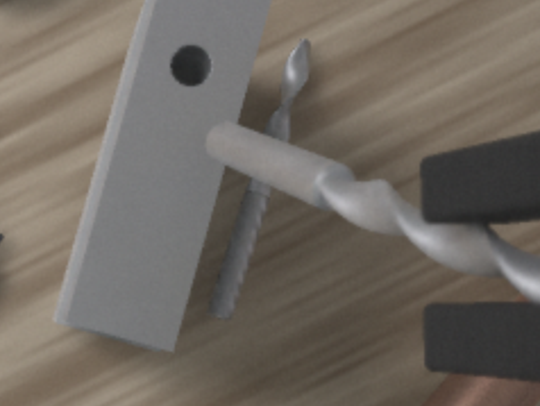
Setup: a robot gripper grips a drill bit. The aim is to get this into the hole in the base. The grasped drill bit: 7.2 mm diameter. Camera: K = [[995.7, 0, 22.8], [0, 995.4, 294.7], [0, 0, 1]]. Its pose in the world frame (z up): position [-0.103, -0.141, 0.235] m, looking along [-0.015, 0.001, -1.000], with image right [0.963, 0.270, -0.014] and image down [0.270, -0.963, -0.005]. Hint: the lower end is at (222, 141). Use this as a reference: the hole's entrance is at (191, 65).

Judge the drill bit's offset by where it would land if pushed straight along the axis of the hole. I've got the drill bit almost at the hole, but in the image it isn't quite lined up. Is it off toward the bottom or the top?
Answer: bottom
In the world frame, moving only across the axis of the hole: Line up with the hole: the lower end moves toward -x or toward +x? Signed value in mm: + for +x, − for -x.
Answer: -6.8
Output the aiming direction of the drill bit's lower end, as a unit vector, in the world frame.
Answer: [-0.38, 0.24, -0.89]
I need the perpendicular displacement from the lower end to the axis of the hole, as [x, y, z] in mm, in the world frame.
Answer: [-6.8, 18.2, 0.0]
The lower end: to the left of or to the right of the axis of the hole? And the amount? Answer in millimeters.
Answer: 1.6 mm right
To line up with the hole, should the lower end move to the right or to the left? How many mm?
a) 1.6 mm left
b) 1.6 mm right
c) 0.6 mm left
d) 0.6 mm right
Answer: a
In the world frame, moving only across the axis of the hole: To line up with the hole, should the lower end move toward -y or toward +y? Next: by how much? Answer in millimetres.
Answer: 18.2 mm +y
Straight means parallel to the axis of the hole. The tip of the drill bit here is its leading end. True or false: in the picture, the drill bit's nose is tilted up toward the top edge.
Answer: True
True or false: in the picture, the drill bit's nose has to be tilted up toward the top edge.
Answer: False
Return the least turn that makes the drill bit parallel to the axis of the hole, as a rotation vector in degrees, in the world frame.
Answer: [-14, -23, 0]
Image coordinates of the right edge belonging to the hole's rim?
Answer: (211, 65)
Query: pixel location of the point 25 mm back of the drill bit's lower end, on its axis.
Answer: (297, 172)
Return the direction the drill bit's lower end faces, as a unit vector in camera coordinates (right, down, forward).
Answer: [-0.29, -0.33, 0.90]
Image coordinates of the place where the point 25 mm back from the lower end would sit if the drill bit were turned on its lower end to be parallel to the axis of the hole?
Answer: (252, 115)
